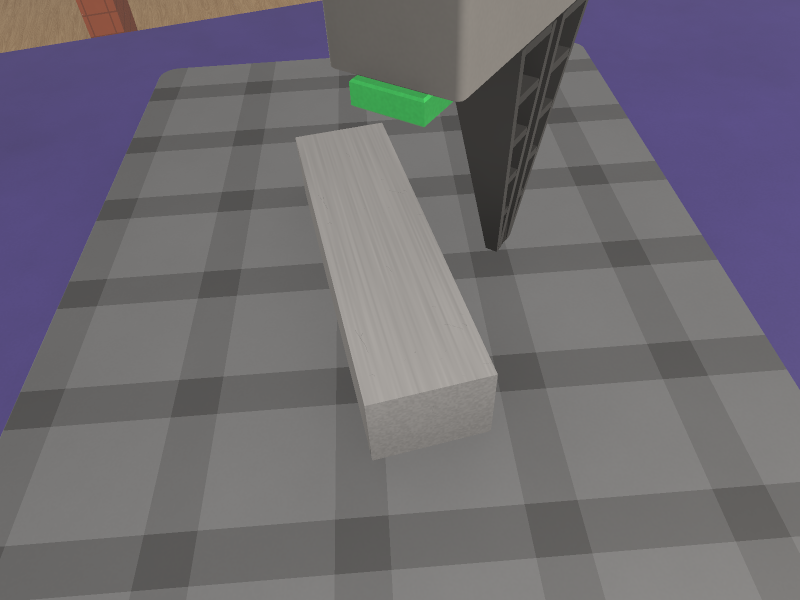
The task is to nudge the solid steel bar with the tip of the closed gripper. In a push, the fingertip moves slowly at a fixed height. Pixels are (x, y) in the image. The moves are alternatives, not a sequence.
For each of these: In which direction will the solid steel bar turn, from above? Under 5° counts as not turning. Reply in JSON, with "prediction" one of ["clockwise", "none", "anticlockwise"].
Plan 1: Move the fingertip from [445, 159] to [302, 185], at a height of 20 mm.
{"prediction": "anticlockwise"}
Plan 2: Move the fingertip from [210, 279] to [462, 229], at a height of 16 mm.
{"prediction": "clockwise"}
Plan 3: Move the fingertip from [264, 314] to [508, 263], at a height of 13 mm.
{"prediction": "anticlockwise"}
